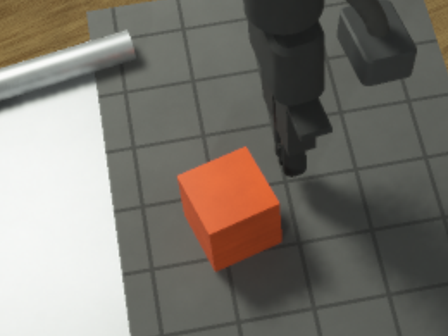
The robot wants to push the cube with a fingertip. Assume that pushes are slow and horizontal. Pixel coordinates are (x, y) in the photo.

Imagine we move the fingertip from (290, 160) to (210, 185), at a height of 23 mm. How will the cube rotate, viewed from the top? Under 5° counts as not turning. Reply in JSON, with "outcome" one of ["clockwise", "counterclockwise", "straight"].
{"outcome": "counterclockwise"}
